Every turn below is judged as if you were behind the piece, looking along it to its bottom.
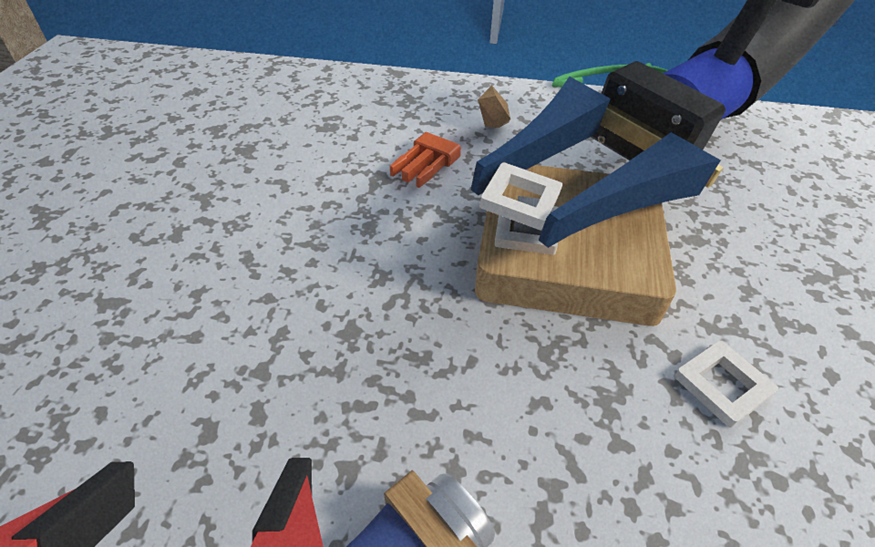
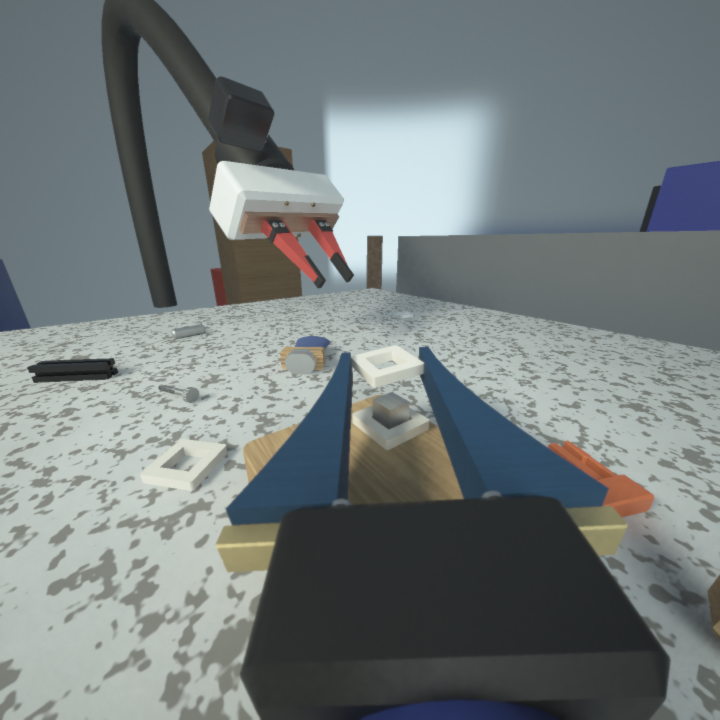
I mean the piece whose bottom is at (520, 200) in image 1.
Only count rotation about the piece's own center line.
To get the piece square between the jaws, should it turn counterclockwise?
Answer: no
